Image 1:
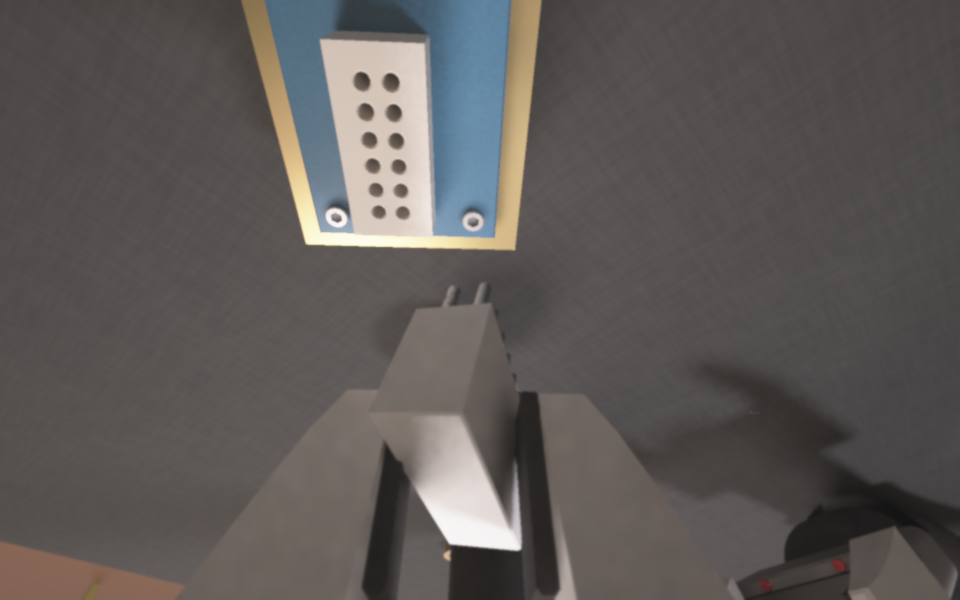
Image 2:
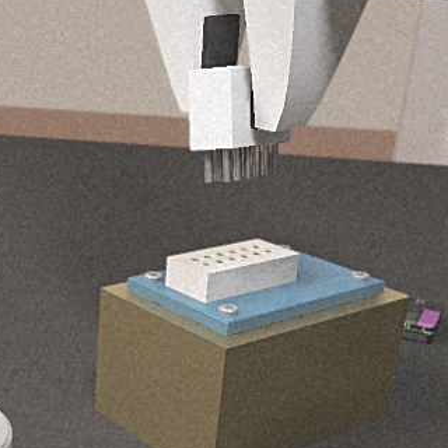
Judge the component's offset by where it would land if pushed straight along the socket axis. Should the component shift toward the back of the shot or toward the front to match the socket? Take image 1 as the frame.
Toward the front
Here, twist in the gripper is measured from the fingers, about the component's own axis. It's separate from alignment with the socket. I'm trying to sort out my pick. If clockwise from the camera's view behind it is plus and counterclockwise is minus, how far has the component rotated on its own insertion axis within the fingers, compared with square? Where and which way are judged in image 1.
-16.5°
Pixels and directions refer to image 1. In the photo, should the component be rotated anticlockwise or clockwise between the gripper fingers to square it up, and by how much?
It should be rotated 16.5° clockwise between the fingers.
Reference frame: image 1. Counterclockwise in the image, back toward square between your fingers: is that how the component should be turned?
No
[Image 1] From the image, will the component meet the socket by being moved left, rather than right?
Yes
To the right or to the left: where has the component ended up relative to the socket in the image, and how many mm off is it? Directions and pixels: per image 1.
To the right, 23.9 mm
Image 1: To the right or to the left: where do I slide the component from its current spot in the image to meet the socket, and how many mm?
To the left, 23.9 mm
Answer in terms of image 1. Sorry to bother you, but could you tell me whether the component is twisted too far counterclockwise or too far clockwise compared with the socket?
Counterclockwise
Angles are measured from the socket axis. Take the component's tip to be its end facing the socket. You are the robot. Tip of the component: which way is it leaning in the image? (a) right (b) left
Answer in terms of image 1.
a
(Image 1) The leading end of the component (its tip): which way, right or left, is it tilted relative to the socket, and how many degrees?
Right, 10.9°
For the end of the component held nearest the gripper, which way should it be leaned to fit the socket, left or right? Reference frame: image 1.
right
